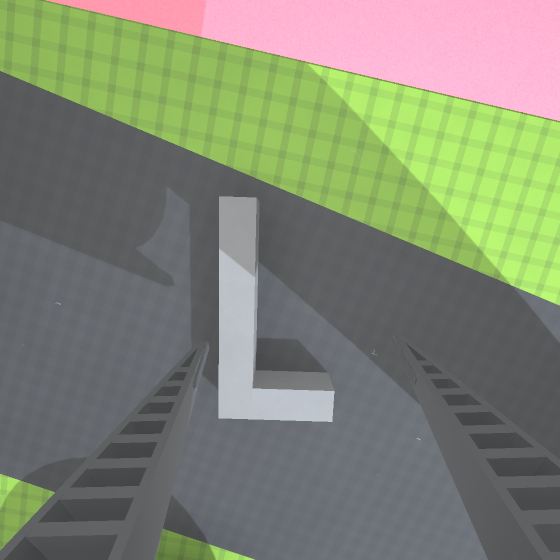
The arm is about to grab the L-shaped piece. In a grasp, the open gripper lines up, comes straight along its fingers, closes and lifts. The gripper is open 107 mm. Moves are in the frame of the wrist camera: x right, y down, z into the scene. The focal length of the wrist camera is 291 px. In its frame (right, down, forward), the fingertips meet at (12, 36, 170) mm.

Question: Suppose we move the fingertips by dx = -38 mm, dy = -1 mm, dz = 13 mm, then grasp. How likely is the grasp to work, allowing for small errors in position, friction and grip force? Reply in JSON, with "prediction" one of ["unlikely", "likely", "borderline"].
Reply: {"prediction": "likely"}
